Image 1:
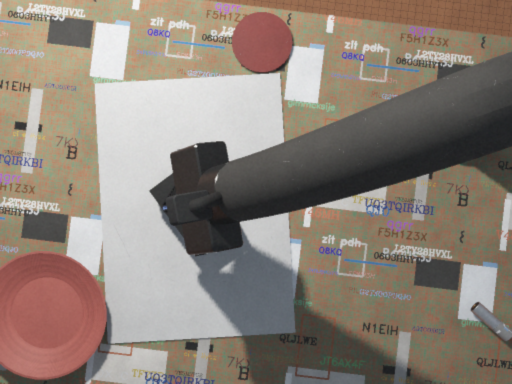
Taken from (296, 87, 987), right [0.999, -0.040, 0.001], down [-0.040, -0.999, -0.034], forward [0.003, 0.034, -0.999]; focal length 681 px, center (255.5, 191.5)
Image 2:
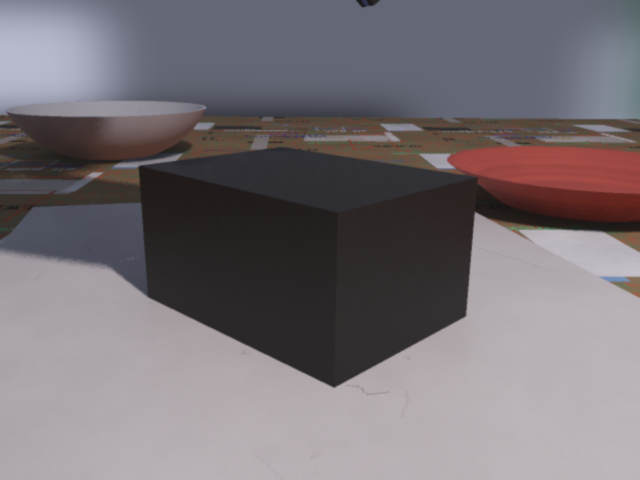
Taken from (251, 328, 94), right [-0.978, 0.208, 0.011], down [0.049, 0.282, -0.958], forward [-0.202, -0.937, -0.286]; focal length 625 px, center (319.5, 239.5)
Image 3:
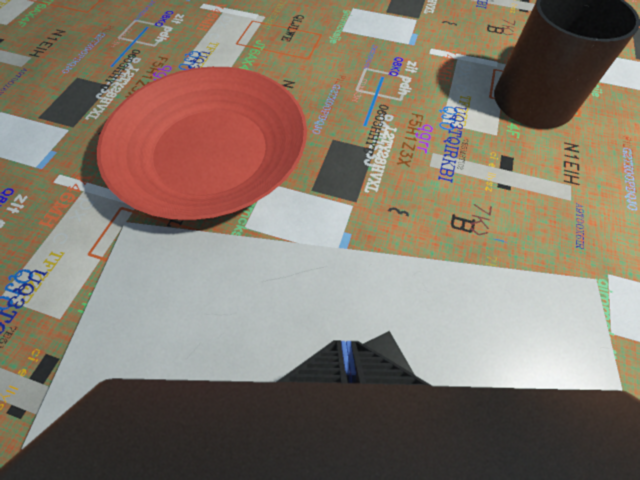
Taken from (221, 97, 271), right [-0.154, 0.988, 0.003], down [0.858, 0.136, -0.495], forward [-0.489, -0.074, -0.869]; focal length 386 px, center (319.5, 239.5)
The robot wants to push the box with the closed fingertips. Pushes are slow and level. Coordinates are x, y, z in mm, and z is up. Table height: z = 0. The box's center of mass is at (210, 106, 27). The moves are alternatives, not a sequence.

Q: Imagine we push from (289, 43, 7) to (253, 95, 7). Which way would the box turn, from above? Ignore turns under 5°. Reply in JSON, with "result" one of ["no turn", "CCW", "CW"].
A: {"result": "CCW"}

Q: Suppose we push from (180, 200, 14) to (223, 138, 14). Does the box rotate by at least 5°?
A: Yes.

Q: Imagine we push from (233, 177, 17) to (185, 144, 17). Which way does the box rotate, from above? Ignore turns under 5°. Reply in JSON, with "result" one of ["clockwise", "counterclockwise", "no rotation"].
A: {"result": "counterclockwise"}

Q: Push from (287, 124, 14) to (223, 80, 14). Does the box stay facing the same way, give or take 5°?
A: No

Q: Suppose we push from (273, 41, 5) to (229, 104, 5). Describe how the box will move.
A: It slides, and turns counterclockwise by about 25° (seen from above).
